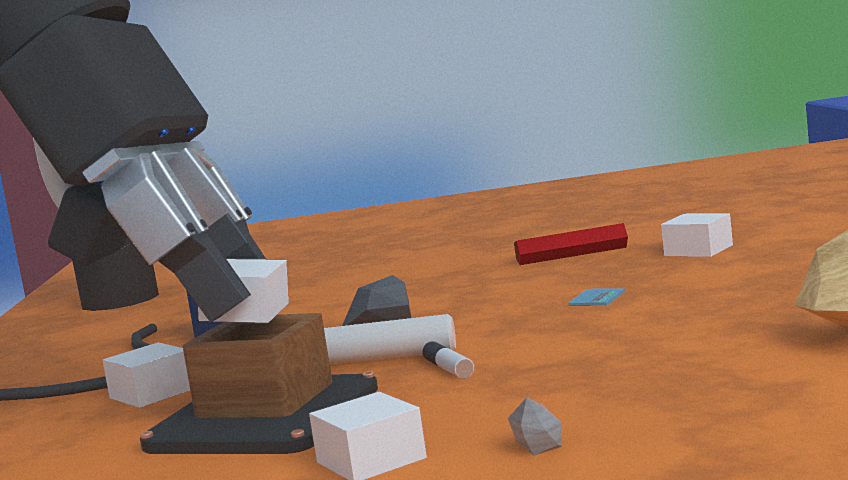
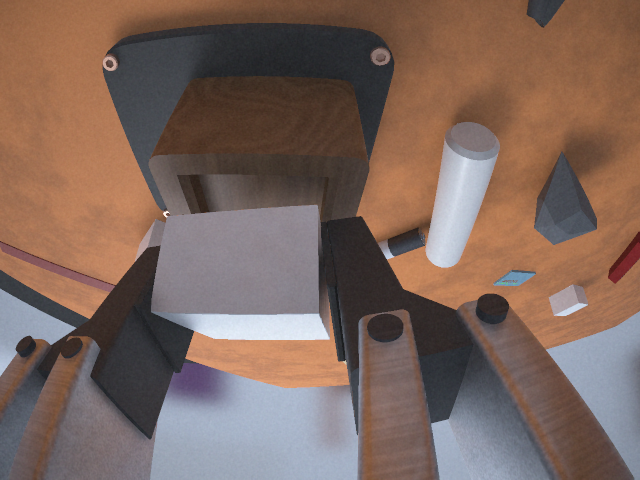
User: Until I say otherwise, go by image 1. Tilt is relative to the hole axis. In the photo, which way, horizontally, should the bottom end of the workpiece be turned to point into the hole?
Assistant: Right
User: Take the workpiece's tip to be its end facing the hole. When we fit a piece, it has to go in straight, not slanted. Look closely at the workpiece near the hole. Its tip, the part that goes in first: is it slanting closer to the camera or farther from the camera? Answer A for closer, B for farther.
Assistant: B
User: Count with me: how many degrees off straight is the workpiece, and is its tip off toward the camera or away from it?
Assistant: 3 degrees, away from the camera.
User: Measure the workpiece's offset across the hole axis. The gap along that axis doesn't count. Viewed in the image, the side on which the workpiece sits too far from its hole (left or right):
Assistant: Left
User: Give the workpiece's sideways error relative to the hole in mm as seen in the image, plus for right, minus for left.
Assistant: -3 mm
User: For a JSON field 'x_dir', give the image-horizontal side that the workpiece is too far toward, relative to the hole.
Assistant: left
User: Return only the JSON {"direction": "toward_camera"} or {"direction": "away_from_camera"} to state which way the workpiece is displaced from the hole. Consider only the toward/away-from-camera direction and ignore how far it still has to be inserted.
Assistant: {"direction": "away_from_camera"}
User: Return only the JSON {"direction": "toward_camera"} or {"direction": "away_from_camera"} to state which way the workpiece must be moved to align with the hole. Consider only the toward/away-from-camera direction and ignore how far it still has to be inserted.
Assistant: {"direction": "toward_camera"}
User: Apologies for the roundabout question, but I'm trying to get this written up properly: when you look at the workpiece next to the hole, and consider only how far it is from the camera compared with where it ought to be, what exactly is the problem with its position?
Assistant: It's too far from the camera
